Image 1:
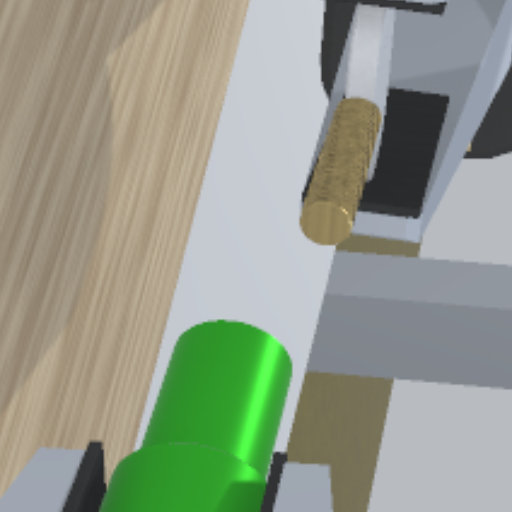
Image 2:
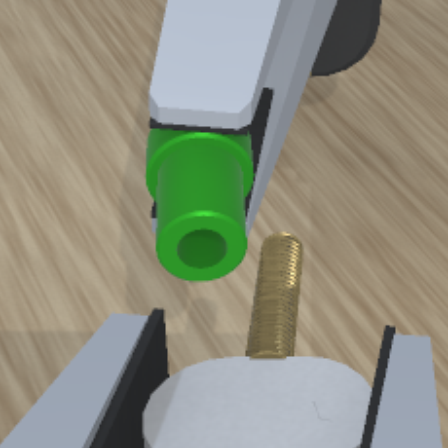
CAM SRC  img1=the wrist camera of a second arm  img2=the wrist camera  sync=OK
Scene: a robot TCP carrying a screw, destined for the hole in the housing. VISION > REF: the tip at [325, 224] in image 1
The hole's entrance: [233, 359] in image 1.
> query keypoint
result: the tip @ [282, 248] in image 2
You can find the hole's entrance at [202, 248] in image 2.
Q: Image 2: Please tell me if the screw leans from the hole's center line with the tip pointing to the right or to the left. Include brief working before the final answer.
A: Tip at [282, 248]
30 mm back along its center line: [260, 437]
If it were straight, that would be at [303, 435]
The difference has a component of 43.3 px to the left
At about 10.64 px/mm, that's 43.3 / 10.64 = 4.1 mm
Its tail end leans asin(4.1 / 30) = 8° that way, so its tip points to the right
Final answer: Right
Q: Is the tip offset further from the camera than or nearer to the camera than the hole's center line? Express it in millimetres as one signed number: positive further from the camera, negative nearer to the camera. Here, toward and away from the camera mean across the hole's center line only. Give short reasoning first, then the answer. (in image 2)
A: Image 2: tip at [282, 248], hole at [202, 248]
Image 1: tip at [325, 224], hole at [233, 359]
Let g be the gap along the axis, d the offset away from image 2's camera, and s the offset to the right in image 2
s ≈ 9.3 mm
In image 2 it looks 0.5 mm out along the axis: 0.6 g + 0.8 d - 0.04 s = 0.5
In image 1 it looks 13.9 mm out along the axis: 0.74 g - 0.11 d + 0.66 s = 13.9
Solving: g = 9.6 mm, d = -6.1 mm
Final answer: -6.1
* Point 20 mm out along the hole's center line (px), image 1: [275, 216]
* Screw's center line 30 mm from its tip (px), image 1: [371, 72]
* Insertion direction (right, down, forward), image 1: [-0.07, 0.60, -0.79]
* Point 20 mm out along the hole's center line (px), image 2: [205, 359]
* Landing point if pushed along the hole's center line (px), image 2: [277, 200]
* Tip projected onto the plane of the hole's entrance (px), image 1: [307, 296]
